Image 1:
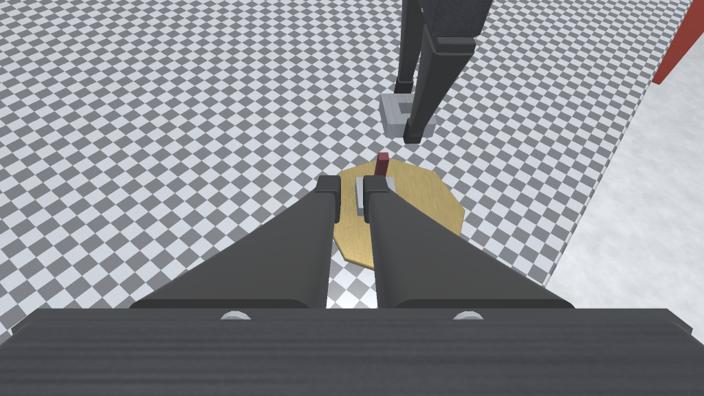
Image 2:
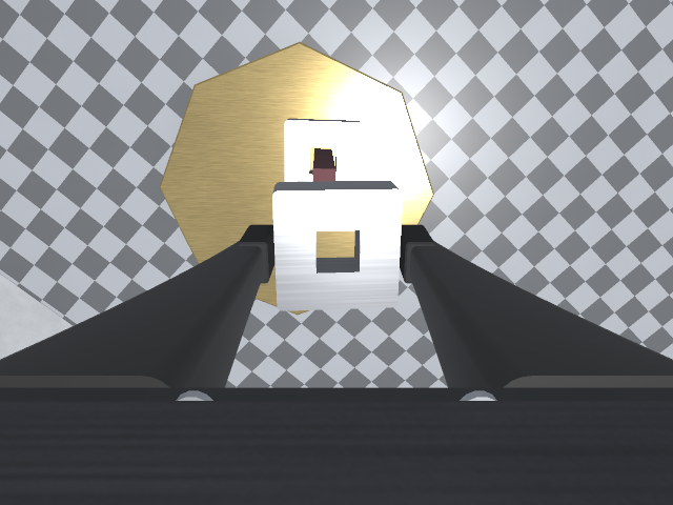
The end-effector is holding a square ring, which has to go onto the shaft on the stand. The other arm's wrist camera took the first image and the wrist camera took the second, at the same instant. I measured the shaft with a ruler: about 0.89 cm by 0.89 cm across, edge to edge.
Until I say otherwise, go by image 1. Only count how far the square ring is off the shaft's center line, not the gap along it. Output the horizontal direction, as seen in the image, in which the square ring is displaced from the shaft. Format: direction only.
right
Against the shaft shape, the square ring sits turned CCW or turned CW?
CCW
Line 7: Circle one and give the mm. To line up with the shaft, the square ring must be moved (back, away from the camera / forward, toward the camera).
Forward, toward the camera, 6.7 mm
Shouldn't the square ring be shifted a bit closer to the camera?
Yes
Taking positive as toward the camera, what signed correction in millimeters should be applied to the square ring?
+6.7 mm
